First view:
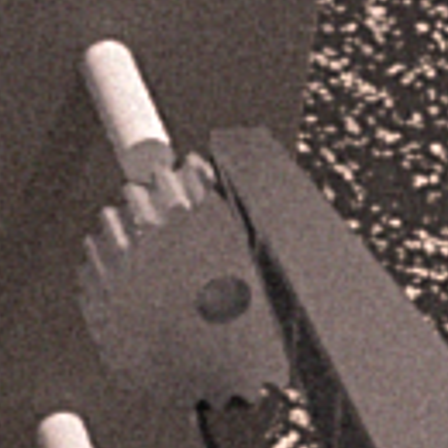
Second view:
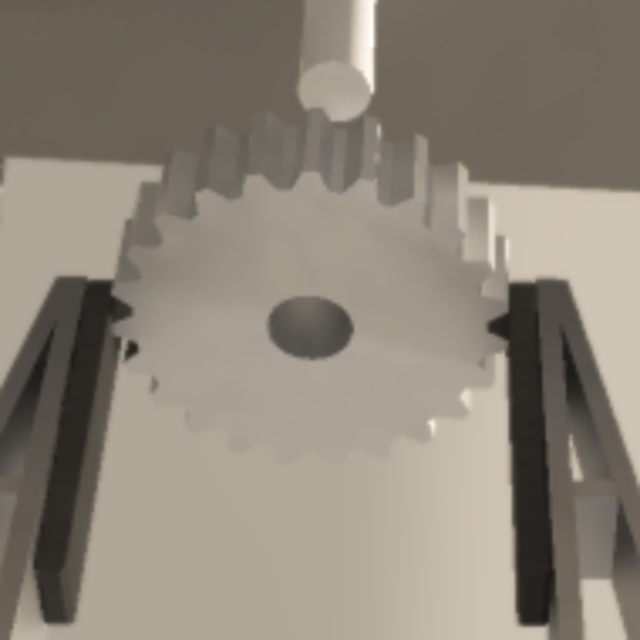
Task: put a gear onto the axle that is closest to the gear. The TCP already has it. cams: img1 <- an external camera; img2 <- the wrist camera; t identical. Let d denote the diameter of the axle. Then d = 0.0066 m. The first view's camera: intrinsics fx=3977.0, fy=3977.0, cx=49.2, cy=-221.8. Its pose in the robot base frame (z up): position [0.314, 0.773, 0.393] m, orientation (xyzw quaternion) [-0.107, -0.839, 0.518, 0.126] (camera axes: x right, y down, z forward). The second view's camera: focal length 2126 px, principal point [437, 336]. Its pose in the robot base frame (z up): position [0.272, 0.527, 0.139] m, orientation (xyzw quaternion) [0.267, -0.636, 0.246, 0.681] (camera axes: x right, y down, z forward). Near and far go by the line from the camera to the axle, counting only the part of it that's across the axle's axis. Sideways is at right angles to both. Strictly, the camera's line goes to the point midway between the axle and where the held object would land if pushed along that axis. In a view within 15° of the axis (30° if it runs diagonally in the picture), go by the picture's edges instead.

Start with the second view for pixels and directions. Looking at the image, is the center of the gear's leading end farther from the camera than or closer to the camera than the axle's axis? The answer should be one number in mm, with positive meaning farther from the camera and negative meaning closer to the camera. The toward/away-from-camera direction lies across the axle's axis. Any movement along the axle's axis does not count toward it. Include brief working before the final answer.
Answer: The second view: leading end at [315, 263], axle at [334, 91]
The first view: leading end at [205, 262], axle at [148, 160]
Let g be the gap along the axis, d the offset away from the second view's camera, and s the offset to the right in the second view
s ≈ -0.7 mm
In the second view it looks 14.2 mm out along the axis: 0.57 g + 0.82 d = 14.2
In the first view it looks 1.4 mm across the axis (right is positive): 0.89 d + 0.46 s = 1.4
Solving: g = 22.1 mm, d = 1.9 mm
Answer: 1.9

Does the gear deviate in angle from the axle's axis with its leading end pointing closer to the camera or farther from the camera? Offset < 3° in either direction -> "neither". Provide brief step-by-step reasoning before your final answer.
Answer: If it were straight, the gear would be seen about 39° from end-on
It's seen about 41° from end-on
Its back end leans 41 - 39 = 2° farther from the camera, so its leading end points closer to the camera
Answer: neither
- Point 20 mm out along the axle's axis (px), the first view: [186, 247]
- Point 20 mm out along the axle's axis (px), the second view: [326, 229]
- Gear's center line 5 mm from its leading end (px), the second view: [312, 303]
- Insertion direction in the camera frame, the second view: [0.00, -0.66, 0.75]
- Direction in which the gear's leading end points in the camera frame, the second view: [0.02, -0.68, 0.73]
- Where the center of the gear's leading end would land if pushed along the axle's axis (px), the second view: [325, 108]
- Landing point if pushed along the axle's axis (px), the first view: [162, 165]
